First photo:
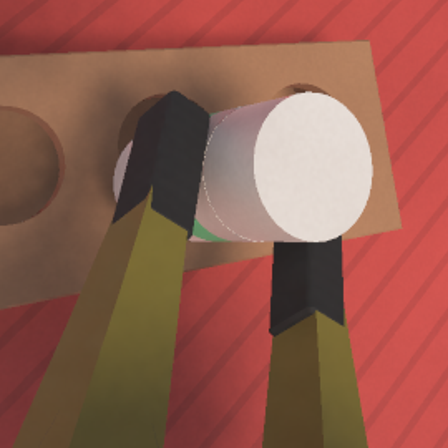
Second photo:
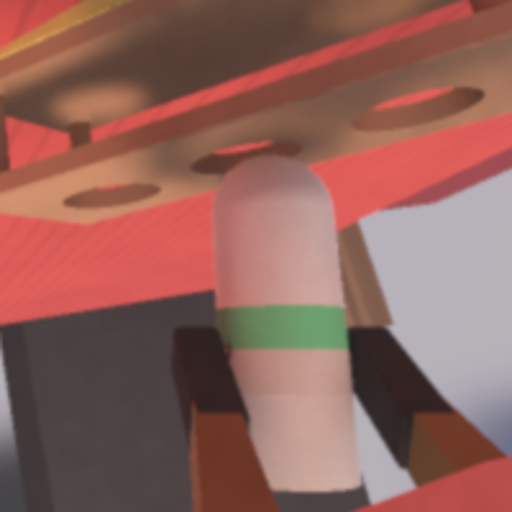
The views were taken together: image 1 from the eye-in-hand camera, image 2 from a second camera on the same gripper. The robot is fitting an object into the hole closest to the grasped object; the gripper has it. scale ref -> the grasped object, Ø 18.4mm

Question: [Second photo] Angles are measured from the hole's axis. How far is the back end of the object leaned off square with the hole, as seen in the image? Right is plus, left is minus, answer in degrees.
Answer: -7°
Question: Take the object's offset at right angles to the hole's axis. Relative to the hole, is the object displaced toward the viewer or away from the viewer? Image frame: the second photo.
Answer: Toward the viewer
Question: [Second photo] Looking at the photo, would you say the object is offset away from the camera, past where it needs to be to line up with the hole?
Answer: No
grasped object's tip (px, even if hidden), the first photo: (147, 185)
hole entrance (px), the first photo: (170, 146)
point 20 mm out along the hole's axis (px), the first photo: (217, 128)
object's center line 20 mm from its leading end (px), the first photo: (206, 178)
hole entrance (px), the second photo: (245, 159)
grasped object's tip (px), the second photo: (267, 157)
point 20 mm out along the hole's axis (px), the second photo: (269, 276)
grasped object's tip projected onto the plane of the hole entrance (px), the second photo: (264, 143)
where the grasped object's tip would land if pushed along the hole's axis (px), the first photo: (142, 186)
